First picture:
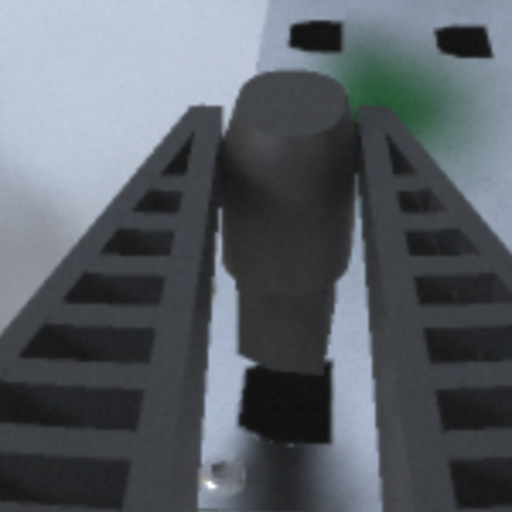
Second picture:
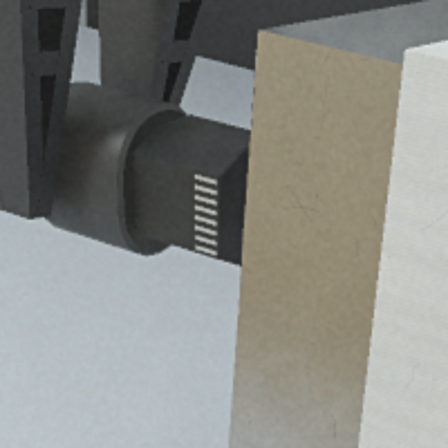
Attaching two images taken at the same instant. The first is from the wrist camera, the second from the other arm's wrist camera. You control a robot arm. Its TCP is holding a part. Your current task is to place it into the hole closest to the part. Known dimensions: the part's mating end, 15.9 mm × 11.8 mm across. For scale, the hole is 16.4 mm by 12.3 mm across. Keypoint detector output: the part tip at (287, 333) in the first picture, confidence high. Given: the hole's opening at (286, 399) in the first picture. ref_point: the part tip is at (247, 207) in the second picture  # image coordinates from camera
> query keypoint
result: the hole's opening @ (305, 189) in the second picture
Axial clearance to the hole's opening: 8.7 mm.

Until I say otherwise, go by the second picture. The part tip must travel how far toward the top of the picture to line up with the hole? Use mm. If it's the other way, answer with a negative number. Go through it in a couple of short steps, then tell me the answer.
Tip at (247, 207), hole at (305, 189)
Gap along the axis ≈ 8.7 mm
Pushed straight in, it lands at (301, 223)
Its miss has a component of 33.7 px toward the bottom of the picture
Scale that way ≈ 8.01 px/mm
Offset = 33.7 / 8.01 = 4.2 mm
Answer: 4.2

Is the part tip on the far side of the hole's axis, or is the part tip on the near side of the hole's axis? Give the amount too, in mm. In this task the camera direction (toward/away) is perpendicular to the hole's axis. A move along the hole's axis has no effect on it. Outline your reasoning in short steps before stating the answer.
The second picture: tip at (247, 207), hole at (305, 189)
The first picture: tip at (287, 333), hole at (286, 399)
Let g be the gap along the axis, d the offset away from the second picture's camera, and s the offset downward in the second picture
s ≈ 4.2 mm
In the second picture it looks 6.6 mm out along the axis: 0.84 g - 0.55 d + 0.01 s = 6.6
In the first picture it looks 0.0 mm across the axis (right is positive): 0.95 d - 0.3 s = 0.0
Solving: g = 8.7 mm, d = 1.3 mm
Answer: 1.3 mm to the far side

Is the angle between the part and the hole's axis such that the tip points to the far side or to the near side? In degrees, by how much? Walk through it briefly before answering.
Tip at (247, 207)
30 mm back along its center line: (80, 158)
If it were straight, that would be at (80, 154)
The difference has a component of 0.7 px to the far side
At about 4.79 px/mm, that's 0.7 / 4.79 = 0.1 mm
Its tail end leans asin(0.1 / 30) = 0° that way
Answer: 0°
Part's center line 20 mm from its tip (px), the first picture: (289, 216)
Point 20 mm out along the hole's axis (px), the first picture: (288, 292)
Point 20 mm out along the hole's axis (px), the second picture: (184, 153)
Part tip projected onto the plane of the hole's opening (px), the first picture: (286, 377)
